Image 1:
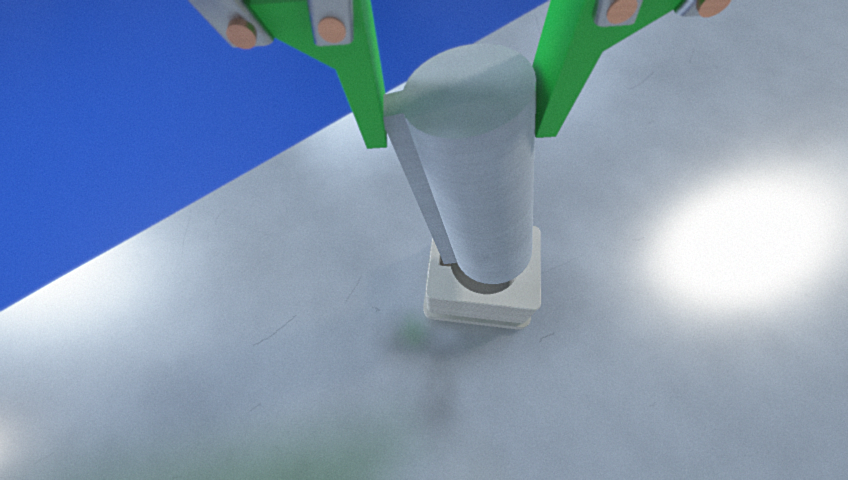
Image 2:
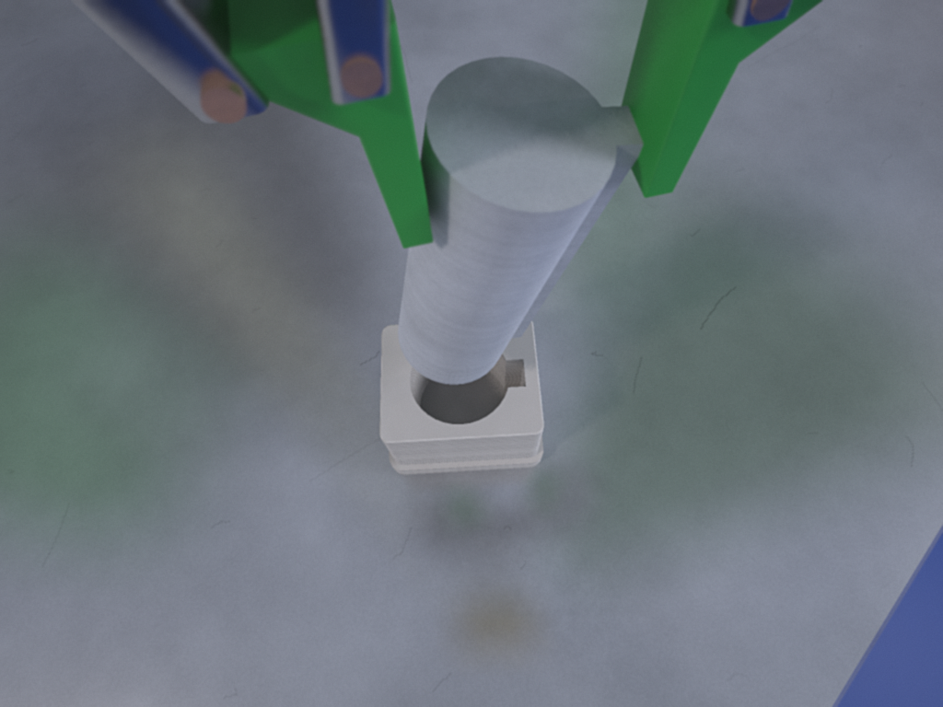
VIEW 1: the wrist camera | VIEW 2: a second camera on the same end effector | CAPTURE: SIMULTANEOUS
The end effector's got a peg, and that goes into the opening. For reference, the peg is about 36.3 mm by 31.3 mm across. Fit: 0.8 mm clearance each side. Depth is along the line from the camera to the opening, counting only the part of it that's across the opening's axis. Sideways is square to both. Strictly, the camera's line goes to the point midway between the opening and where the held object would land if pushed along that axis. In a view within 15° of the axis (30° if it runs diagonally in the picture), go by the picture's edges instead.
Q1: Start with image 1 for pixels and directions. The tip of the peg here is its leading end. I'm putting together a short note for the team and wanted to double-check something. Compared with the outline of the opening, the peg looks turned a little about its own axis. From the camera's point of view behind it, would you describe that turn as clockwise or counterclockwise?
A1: Counterclockwise
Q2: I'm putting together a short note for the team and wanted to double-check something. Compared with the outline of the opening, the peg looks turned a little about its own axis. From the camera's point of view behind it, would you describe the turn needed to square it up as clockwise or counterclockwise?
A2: Clockwise
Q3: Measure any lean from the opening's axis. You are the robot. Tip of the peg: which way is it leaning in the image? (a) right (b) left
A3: a
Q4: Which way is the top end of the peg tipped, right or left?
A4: It's tipped left.
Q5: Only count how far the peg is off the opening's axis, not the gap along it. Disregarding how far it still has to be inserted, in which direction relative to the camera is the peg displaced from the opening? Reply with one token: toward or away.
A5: toward
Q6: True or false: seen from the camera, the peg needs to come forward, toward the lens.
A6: False
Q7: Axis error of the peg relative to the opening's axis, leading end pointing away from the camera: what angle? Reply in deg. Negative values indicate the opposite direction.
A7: -0.8
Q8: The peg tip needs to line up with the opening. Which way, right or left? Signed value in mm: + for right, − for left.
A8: -1.6
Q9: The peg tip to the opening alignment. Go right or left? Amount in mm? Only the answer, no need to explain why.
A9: left, 1.6 mm
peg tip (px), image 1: [492, 248]
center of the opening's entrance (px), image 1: [484, 260]
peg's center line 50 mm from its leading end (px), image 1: [480, 173]
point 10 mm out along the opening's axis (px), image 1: [487, 252]
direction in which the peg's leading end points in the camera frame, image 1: [0.24, 0.49, 0.84]
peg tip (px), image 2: [451, 333]
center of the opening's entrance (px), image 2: [459, 376]
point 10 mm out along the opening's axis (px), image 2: [457, 364]
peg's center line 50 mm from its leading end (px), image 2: [484, 240]
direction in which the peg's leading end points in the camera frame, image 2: [-0.17, 0.36, 0.92]
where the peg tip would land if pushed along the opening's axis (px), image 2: [456, 366]
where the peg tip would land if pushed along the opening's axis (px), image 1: [485, 268]
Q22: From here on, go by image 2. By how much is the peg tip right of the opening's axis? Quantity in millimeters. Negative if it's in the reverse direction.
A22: -0.3
